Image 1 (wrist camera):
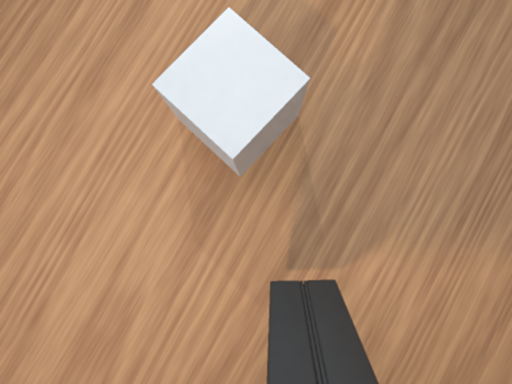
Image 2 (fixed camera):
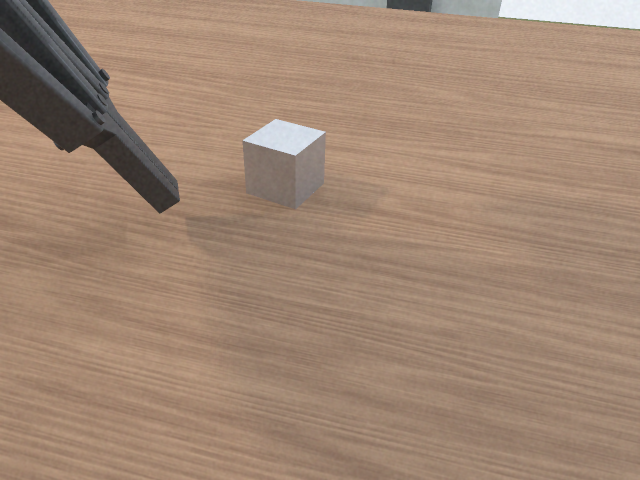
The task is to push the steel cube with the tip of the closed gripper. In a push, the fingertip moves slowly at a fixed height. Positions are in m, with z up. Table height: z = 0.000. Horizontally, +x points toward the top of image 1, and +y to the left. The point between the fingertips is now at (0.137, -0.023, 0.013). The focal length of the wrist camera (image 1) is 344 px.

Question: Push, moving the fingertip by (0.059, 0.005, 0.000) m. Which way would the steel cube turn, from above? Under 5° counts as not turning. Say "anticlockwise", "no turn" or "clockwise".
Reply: anticlockwise

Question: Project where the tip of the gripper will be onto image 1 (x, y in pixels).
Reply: (280, 82)

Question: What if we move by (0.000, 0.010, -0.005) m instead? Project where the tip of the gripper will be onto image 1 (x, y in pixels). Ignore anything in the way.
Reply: (266, 292)
